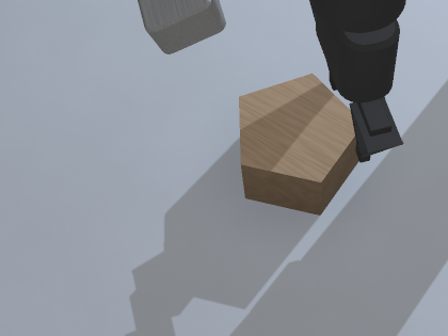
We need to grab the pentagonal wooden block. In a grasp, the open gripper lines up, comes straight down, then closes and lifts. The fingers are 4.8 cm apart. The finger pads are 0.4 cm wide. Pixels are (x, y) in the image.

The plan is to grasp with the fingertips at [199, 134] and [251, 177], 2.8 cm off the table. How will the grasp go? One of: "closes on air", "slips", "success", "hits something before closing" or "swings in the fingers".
hits something before closing
